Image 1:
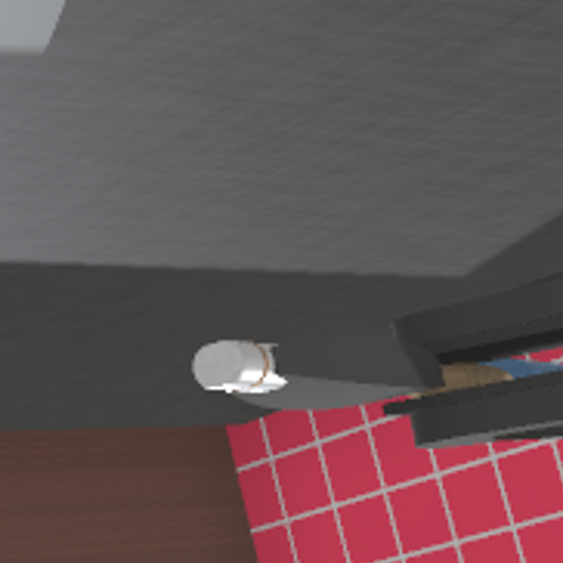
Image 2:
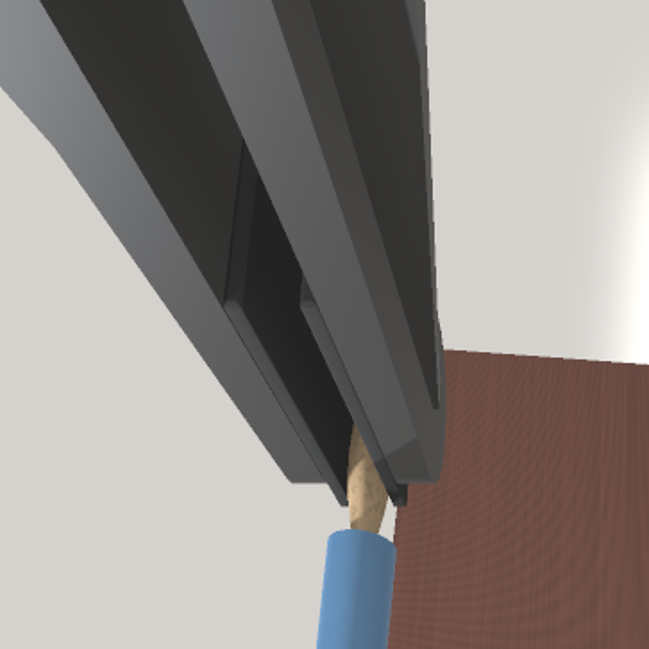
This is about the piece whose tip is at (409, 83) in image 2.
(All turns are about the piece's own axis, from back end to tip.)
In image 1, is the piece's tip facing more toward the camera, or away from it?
toward

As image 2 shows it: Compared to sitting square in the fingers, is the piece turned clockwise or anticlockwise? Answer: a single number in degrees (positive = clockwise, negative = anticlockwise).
+1
